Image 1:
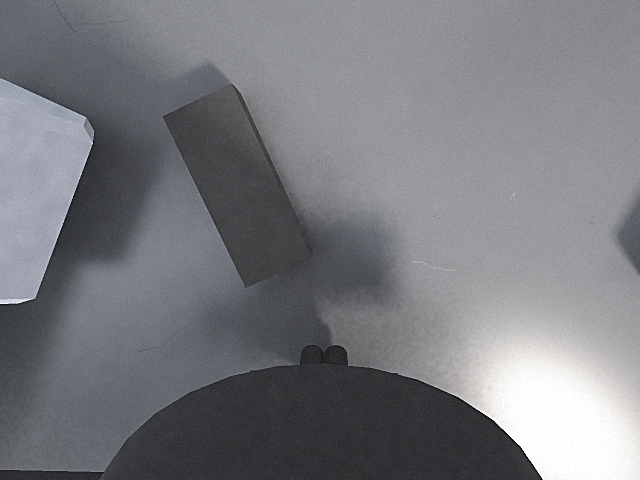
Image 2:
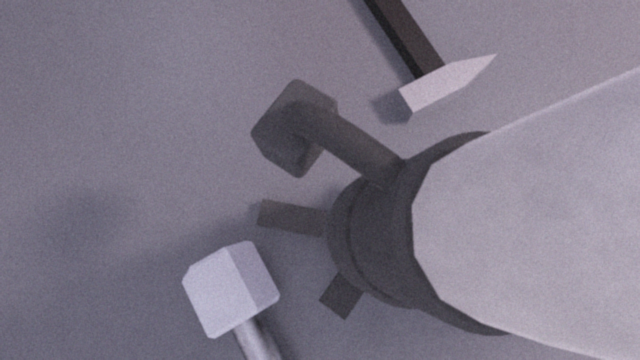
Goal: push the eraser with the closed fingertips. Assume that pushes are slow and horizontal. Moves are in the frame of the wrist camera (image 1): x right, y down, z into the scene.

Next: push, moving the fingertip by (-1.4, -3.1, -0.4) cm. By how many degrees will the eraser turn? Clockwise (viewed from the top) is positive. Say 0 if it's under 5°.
0

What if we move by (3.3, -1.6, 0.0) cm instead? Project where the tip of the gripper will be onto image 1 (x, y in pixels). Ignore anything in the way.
(435, 307)

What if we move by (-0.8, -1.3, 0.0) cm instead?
(295, 317)
